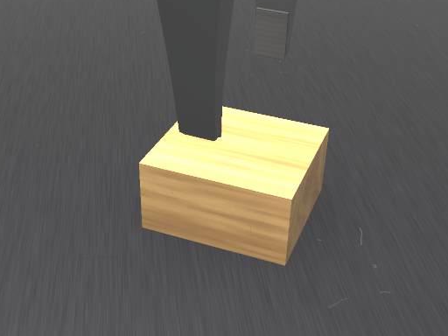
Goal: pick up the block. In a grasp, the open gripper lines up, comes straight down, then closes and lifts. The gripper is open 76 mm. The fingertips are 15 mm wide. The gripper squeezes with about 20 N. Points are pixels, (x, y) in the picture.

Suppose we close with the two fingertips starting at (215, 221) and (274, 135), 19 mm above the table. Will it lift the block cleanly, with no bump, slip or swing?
Yes
